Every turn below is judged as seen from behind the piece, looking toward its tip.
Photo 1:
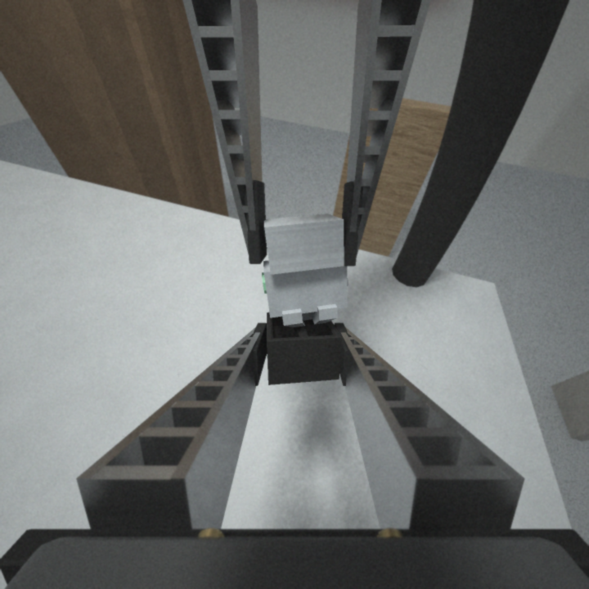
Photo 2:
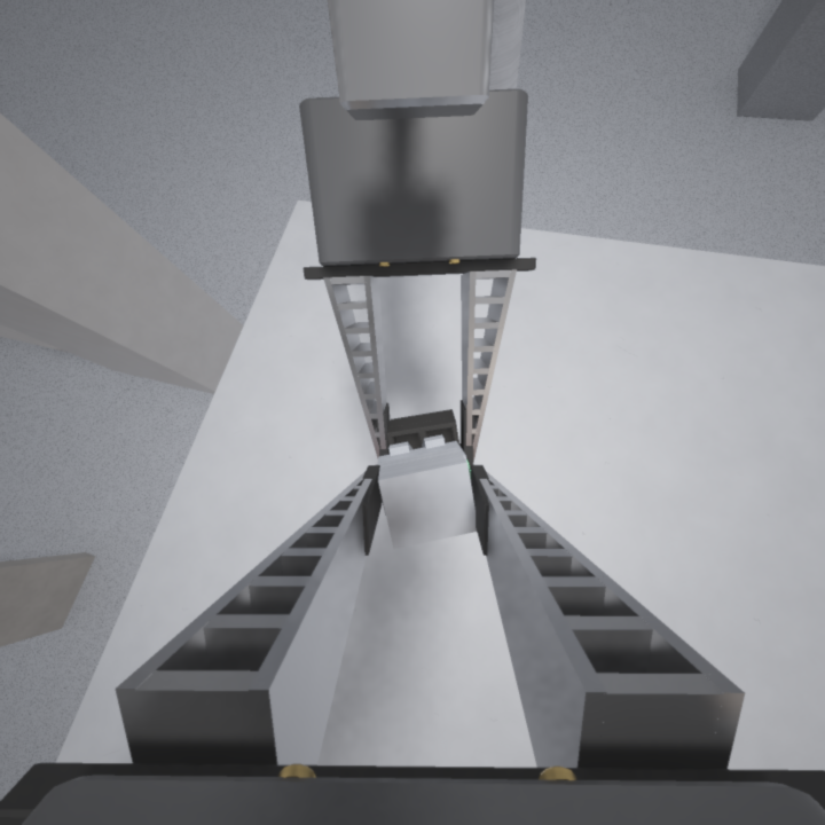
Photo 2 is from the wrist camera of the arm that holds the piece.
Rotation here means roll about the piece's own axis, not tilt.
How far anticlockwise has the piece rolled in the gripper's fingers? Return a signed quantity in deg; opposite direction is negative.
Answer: 10.3
